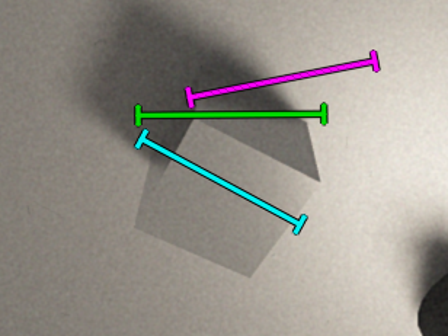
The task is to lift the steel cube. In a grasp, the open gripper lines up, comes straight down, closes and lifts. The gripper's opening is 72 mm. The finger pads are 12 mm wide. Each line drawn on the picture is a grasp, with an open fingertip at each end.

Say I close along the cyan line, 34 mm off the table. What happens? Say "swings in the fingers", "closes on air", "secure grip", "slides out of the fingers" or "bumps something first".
secure grip
